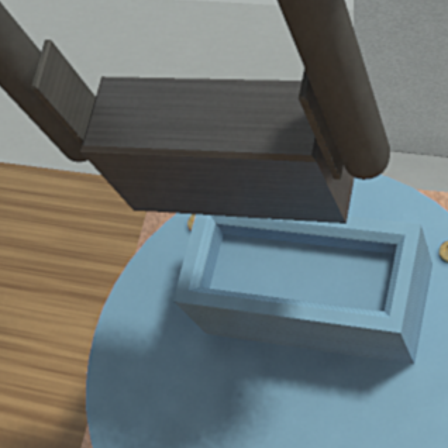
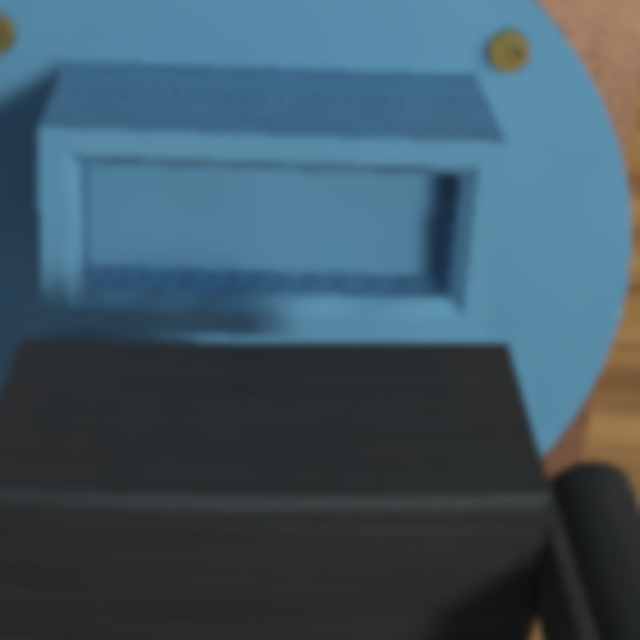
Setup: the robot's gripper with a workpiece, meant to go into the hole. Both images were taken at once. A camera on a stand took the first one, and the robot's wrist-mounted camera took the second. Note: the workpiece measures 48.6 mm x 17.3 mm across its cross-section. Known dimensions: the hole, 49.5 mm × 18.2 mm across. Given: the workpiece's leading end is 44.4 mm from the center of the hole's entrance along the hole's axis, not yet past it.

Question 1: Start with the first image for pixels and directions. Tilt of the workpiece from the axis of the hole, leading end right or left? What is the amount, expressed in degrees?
1° right

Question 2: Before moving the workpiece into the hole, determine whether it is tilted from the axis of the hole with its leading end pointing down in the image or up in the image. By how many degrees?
2° down

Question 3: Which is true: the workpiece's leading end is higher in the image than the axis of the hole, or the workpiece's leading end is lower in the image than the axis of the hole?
higher

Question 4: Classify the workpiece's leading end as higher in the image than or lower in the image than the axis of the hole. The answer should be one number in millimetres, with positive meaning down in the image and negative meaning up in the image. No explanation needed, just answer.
-1

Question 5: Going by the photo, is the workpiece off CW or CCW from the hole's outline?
It's off 2° CCW.

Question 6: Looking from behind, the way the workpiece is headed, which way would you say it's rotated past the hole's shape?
Counterclockwise.
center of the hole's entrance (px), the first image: (295, 263)
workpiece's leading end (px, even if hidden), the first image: (245, 183)
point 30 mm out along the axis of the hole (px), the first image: (265, 215)
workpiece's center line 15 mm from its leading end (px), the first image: (224, 149)
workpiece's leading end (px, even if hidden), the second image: (264, 412)
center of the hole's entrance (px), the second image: (269, 239)
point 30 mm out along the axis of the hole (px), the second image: (271, 353)
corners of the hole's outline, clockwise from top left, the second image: (80, 168), (462, 180), (450, 305), (82, 294)
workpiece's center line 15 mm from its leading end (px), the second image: (260, 494)
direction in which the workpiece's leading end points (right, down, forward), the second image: [0.01, -0.31, 0.95]
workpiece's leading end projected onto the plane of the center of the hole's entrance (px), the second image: (262, 230)
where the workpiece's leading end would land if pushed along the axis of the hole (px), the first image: (292, 258)

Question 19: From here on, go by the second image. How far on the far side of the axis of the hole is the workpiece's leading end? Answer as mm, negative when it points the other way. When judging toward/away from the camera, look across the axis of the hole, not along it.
-1

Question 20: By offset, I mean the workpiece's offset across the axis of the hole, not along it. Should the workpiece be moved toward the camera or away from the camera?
away from the camera
